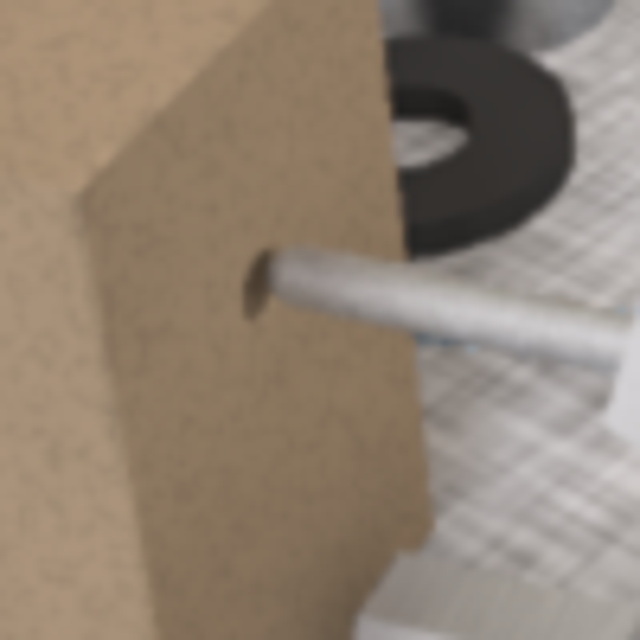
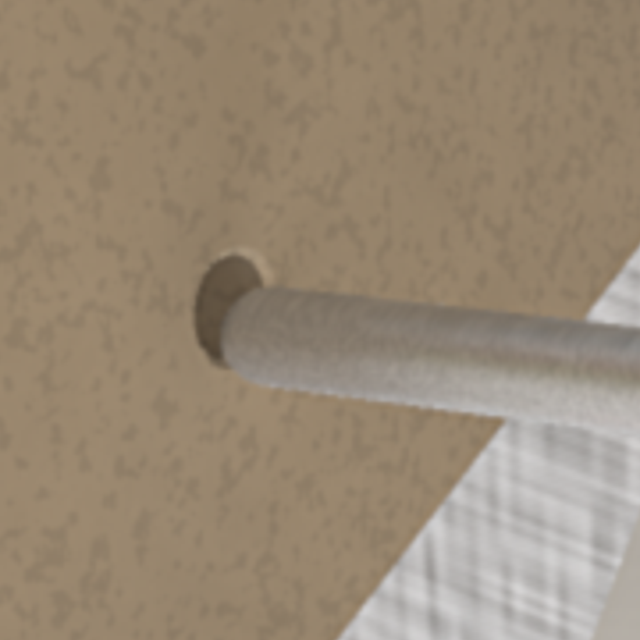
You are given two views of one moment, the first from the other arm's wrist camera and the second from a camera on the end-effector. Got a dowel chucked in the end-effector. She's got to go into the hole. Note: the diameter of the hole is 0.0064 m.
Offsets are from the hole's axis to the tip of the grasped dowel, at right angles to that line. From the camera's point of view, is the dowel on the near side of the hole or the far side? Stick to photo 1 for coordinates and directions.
The near side.

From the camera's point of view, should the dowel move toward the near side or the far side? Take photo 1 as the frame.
Toward the far side.

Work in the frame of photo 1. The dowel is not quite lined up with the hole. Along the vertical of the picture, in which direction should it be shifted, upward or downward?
Downward

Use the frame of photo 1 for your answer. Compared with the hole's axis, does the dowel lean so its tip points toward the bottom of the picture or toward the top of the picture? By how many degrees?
0°

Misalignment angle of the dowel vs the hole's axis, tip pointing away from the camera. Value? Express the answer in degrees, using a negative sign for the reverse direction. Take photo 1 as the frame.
0

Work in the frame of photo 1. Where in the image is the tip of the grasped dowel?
[273, 270]

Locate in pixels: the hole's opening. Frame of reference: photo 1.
[262, 286]

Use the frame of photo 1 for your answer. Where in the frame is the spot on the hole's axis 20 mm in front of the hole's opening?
[454, 327]

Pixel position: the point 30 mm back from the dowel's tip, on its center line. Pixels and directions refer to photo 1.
[568, 332]

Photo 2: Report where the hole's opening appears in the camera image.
[236, 308]

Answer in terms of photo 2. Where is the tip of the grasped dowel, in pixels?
[233, 331]

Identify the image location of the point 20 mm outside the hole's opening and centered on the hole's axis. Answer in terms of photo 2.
[512, 340]

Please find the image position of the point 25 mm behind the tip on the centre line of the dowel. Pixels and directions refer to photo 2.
[588, 374]

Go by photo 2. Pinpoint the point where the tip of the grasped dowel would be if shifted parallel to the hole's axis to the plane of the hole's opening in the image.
[215, 329]

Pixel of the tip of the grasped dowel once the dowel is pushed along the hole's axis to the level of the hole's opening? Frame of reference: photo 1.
[260, 267]
